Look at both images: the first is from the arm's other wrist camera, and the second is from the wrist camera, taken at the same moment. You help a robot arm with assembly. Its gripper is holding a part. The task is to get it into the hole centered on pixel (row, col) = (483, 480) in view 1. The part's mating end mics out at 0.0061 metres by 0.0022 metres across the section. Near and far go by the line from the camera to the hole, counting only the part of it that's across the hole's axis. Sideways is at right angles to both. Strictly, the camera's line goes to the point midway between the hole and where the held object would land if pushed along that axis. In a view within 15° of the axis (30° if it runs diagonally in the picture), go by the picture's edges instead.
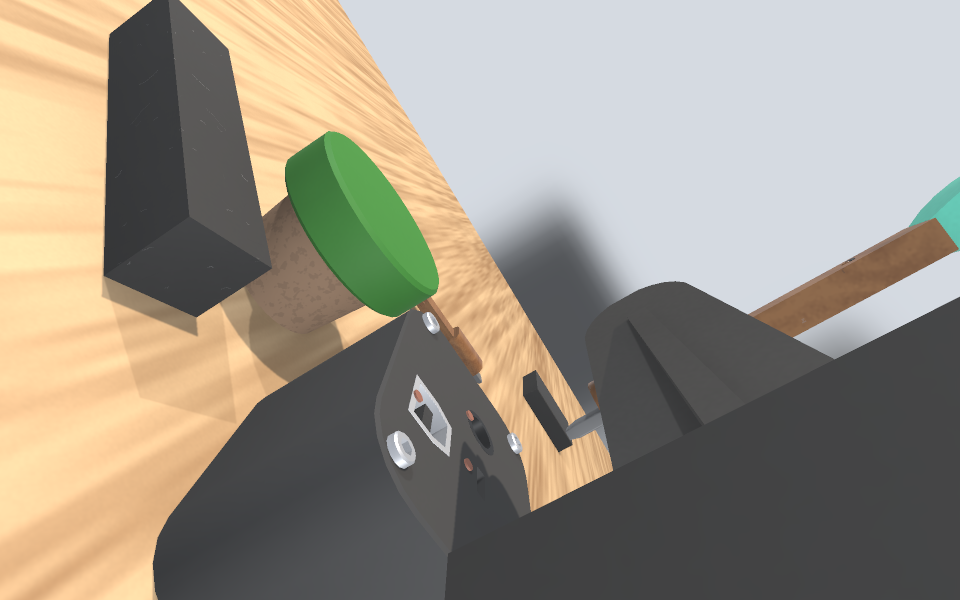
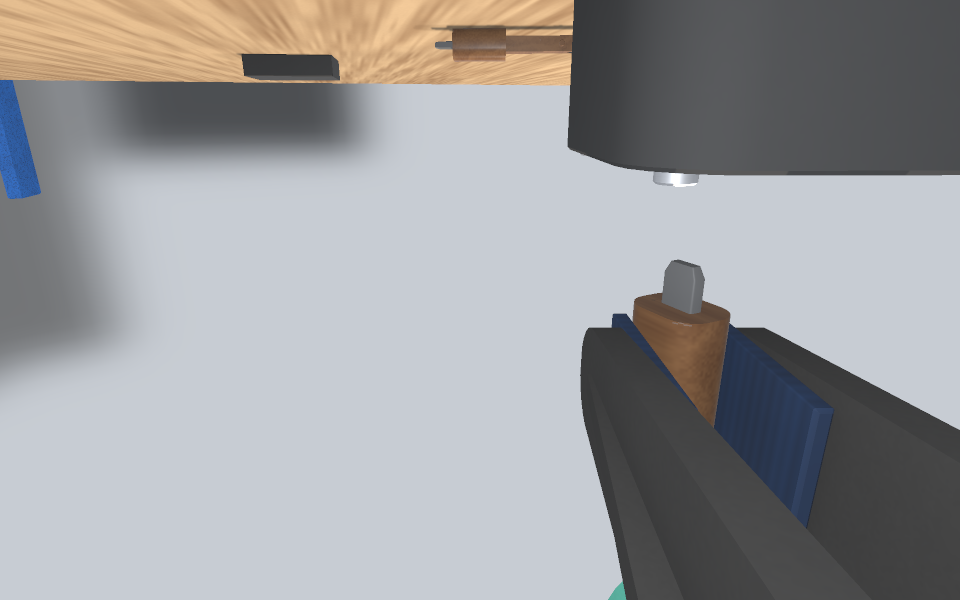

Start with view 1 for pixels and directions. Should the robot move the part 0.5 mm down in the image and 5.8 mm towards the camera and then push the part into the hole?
No. Roll the part 25.5 degrees counterclockwise, as seen from its back end. Then make that move, and guide it straight in.
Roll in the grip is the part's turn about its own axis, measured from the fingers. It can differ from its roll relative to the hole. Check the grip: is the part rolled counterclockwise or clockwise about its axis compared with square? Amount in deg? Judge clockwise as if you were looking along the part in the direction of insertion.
25.5 degrees clockwise
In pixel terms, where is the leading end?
(568, 433)
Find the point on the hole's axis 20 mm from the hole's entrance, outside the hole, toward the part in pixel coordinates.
(592, 425)
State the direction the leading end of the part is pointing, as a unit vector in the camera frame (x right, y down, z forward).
[-0.85, 0.51, 0.16]
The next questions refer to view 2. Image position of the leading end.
(685, 263)
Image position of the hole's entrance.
(734, 159)
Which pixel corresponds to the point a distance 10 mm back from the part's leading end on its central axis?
(678, 326)
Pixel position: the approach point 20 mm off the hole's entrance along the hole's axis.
(713, 304)
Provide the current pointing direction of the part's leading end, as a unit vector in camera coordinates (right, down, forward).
[-0.01, -0.95, -0.33]
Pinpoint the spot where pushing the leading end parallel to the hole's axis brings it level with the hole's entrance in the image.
(698, 156)
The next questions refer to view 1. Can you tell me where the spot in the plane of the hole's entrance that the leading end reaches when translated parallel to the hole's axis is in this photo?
(489, 475)
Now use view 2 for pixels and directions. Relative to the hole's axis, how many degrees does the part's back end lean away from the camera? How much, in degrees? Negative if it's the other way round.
0.5
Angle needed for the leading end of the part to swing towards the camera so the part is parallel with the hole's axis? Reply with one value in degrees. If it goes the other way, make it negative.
-0.5
